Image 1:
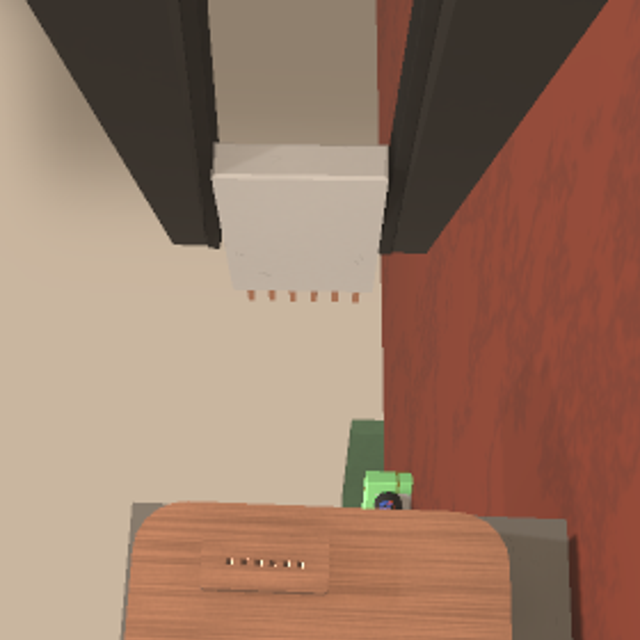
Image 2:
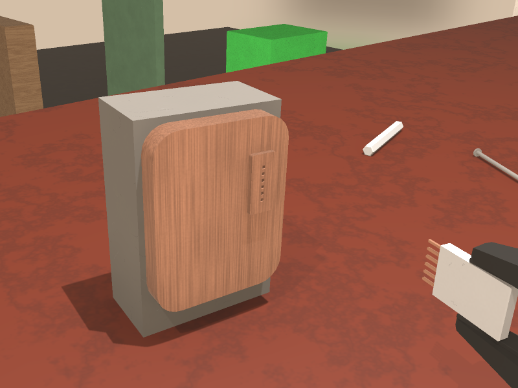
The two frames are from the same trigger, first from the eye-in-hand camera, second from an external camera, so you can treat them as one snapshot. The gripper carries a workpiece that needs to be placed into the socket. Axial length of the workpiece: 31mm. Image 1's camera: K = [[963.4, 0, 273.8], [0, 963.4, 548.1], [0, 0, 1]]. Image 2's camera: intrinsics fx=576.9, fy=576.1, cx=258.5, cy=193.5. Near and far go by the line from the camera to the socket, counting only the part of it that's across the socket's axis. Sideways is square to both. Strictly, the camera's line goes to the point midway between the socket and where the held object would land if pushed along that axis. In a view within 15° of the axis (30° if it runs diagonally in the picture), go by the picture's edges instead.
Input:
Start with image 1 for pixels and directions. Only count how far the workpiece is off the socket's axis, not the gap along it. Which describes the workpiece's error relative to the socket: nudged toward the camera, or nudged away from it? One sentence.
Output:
It's nudged away from the camera.
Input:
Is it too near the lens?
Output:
No
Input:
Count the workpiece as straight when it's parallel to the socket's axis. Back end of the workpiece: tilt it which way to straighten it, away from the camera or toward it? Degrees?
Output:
Away from the camera, 7°
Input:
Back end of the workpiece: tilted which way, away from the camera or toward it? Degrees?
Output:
Toward the camera, 7°
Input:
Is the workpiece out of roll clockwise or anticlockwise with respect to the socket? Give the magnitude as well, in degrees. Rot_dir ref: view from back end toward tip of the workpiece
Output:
0°
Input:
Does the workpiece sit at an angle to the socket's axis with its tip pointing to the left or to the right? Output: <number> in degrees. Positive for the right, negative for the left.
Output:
+2
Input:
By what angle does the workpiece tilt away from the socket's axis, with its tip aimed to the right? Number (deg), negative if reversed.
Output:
+2
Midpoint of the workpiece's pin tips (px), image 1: (303, 298)
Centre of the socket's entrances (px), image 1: (264, 562)
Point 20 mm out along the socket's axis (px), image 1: (263, 529)
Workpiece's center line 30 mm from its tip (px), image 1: (300, 163)
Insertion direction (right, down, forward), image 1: [0.00, 0.28, 0.96]
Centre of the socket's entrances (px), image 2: (263, 183)
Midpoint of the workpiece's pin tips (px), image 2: (426, 259)
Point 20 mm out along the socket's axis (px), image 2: (297, 205)
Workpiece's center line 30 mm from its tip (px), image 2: (508, 312)
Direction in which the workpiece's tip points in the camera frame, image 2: [-0.46, -0.36, 0.81]
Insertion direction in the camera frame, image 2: [-0.56, -0.37, 0.74]
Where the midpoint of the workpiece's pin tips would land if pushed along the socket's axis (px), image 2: (300, 186)
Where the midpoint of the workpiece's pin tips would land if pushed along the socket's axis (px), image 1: (294, 473)
